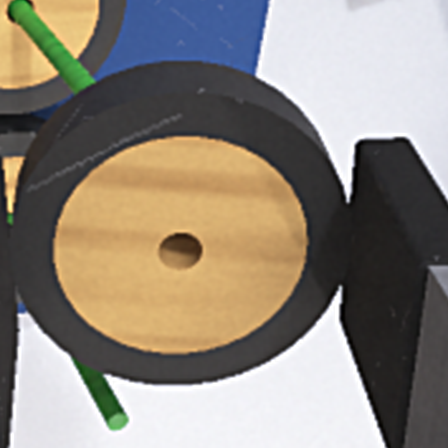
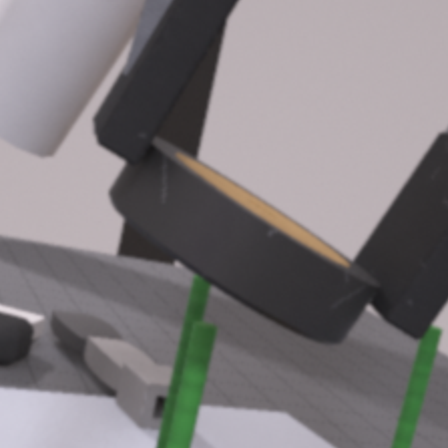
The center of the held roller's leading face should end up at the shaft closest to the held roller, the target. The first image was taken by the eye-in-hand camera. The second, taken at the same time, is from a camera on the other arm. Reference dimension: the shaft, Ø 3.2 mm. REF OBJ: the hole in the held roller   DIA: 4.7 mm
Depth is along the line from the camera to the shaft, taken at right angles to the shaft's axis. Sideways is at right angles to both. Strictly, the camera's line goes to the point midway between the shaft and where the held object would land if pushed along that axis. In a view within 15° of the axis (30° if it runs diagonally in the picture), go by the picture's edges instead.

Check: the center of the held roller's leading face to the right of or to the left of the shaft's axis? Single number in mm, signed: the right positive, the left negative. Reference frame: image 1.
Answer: -1.1
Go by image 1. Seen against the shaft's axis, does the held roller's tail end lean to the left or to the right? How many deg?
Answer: 14° left
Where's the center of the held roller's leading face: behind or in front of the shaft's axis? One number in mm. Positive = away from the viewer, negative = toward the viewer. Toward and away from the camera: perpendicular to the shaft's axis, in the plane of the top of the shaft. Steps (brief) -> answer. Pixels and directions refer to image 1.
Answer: Image 1: leading end at [173, 208], shaft at [154, 170]
Image 2: leading end at [223, 269], shaft at [206, 324]
Let g be the gap along the axis, d the offset away from image 1's camera, and s the offset to the right in image 1
s ≈ -1.1 mm
In image 1 it looks 4.7 mm out along the axis: 0.61 g + 0.79 d + 0.01 s = 4.7
In image 2 it looks 7.4 mm out along the axis: 0.98 g + 0.14 d - 0.13 s = 7.4
Solving: g = 7.4 mm, d = 0.3 mm
Final answer: 0.3
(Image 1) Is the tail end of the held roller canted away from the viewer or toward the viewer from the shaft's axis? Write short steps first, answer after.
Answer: Leading end at [173, 208]
10 mm back along its center line: [180, 254]
If it were straight, that would be at [212, 255]
The difference has a component of 16.8 px toward the viewer
At about 7.01 px/mm, that's 16.8 / 7.01 = 2.4 mm
Its tail end leans asin(2.4 / 10) = 14° that way, so its leading end points away from the viewer
Final answer: toward
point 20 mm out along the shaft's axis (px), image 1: [230, 261]
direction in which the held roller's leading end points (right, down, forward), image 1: [0.00, -0.51, 0.86]
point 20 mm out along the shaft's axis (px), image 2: [240, 173]
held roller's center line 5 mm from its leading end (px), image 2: [244, 237]
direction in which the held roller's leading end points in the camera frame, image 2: [-0.53, 0.82, 0.20]
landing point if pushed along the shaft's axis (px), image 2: [211, 324]
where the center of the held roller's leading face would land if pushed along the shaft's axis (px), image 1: [148, 177]
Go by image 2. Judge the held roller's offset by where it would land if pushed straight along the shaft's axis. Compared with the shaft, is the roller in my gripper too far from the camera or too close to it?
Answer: It's too far from the camera.
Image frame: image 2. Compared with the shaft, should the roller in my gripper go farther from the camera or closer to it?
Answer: It should go closer to the camera.
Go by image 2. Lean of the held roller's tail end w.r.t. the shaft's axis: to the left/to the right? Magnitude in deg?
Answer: 20° right
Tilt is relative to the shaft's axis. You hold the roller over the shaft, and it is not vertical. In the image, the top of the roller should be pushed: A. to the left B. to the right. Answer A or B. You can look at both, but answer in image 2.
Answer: A
